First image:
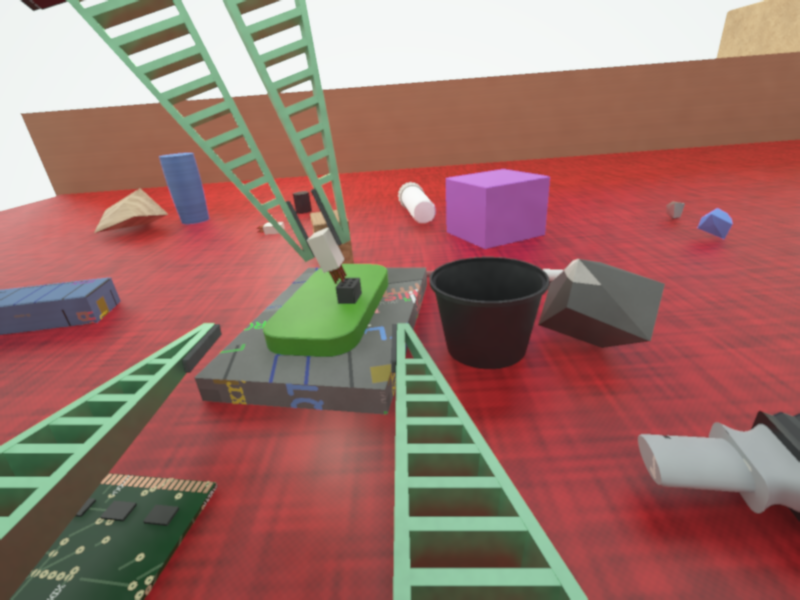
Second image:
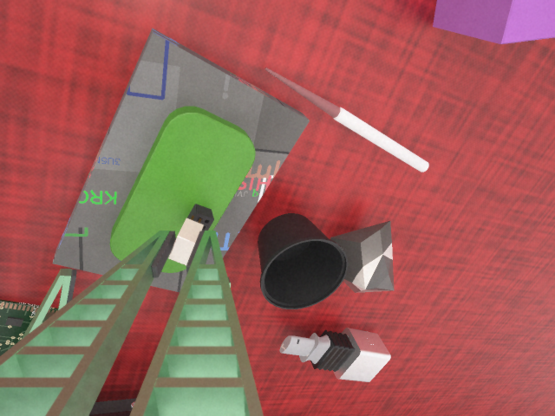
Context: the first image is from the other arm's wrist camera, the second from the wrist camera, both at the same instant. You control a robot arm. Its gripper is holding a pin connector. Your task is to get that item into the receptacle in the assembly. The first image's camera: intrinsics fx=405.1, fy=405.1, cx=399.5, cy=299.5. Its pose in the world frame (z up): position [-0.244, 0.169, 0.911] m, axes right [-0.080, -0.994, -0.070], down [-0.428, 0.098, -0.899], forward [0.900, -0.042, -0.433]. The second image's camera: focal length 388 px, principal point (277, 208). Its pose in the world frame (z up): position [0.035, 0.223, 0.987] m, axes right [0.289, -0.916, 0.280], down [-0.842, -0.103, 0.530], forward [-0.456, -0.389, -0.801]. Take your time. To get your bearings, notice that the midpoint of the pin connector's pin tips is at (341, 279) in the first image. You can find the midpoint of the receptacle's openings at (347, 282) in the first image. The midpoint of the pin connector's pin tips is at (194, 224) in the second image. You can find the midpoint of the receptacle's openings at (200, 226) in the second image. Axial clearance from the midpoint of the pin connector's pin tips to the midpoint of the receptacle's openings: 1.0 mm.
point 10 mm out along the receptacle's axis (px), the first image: (345, 262)
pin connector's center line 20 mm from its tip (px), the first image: (322, 242)
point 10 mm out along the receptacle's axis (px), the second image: (202, 239)
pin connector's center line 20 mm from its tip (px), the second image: (184, 245)
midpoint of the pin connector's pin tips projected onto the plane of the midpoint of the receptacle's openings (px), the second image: (193, 223)
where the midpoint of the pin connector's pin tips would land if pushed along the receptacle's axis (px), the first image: (341, 281)

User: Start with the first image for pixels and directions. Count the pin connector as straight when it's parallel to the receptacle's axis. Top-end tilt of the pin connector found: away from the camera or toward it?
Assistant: The top end is tilted 6° away from the camera.

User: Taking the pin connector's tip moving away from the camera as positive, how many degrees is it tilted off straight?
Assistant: -6°

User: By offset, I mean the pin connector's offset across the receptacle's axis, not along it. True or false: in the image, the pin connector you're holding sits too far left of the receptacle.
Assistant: True

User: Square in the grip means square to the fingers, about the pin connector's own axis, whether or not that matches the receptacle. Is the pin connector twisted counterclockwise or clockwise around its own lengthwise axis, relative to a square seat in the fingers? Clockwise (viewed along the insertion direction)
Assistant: clockwise

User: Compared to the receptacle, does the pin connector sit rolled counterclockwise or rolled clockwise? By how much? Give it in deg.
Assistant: counterclockwise, 6°

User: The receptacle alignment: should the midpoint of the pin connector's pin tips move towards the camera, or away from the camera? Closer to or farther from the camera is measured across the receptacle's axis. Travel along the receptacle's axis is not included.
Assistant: towards

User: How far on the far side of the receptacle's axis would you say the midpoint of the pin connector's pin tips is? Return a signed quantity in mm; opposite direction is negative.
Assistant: 1.9

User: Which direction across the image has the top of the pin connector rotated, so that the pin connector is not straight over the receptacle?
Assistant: Left

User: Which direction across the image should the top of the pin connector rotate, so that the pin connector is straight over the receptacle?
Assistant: Right
